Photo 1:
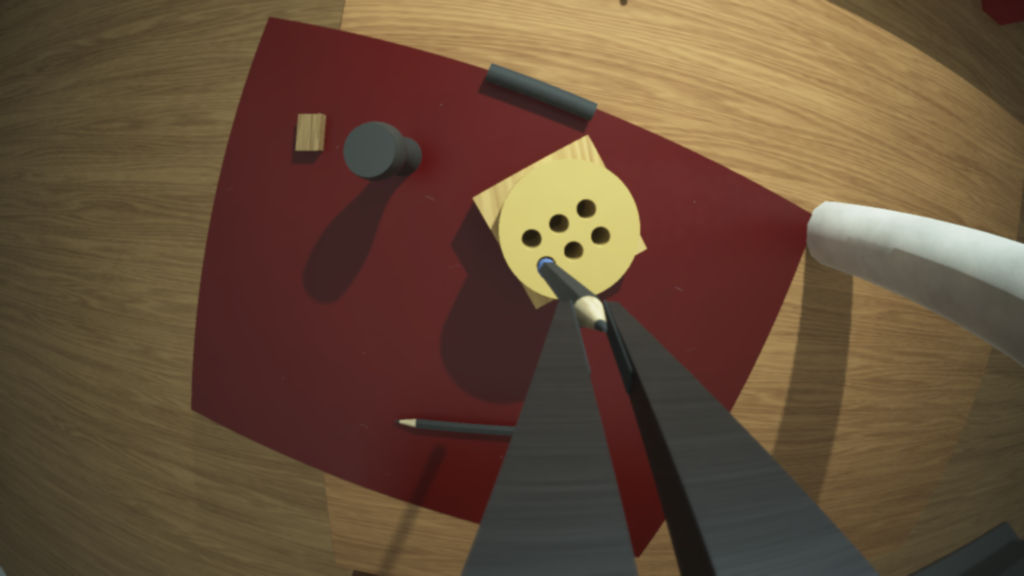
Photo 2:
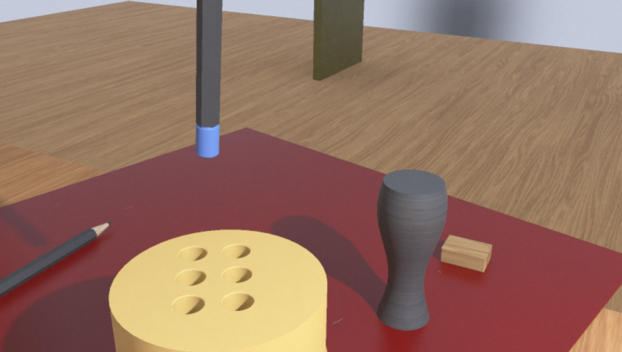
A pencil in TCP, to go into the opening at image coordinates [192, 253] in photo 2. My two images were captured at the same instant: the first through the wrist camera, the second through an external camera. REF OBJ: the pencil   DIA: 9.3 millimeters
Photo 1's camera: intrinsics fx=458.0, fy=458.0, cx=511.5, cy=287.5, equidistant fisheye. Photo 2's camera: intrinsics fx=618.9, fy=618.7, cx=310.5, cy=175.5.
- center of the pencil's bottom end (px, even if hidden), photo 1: [545, 267]
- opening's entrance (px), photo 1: [546, 266]
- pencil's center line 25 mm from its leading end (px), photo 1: [550, 273]
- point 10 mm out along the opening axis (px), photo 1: [547, 269]
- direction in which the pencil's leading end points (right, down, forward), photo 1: [-0.02, -0.14, 0.99]
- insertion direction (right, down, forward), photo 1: [0.00, -0.23, 0.97]
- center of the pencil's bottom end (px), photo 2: [207, 154]
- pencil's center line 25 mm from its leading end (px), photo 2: [208, 96]
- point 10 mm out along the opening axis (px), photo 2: [191, 233]
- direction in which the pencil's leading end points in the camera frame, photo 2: [-0.09, 0.89, 0.45]
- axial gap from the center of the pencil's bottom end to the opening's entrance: 46.2 mm
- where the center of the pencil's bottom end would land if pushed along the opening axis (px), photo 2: [213, 252]
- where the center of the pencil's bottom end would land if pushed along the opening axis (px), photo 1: [540, 253]

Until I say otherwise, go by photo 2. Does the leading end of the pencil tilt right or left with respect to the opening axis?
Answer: left

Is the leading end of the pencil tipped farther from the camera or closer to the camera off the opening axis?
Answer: farther

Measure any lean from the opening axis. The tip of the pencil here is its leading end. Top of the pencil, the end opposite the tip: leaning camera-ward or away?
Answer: Camera-ward
